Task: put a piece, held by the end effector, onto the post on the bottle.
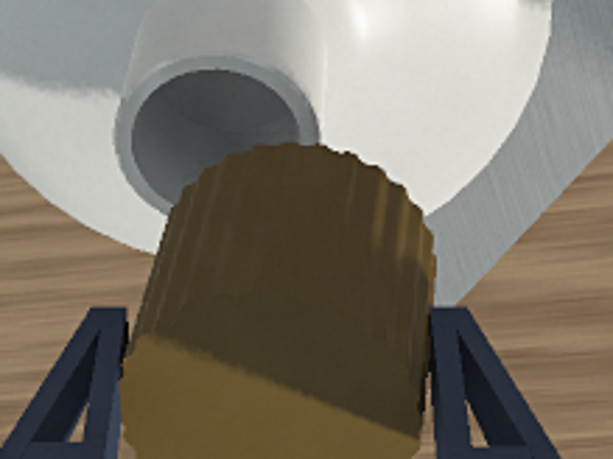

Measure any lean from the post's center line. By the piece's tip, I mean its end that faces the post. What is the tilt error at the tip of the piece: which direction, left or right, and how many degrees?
Right, 4°
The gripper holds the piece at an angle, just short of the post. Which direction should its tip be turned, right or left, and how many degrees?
Left, 4 degrees
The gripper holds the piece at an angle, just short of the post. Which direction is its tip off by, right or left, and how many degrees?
Right, 4 degrees
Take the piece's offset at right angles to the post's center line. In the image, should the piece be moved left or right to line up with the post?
Left
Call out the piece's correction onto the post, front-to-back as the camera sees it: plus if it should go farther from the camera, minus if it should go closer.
-5.5 mm
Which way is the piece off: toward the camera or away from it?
Away from the camera, 5.5 mm.
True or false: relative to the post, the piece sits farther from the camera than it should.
True
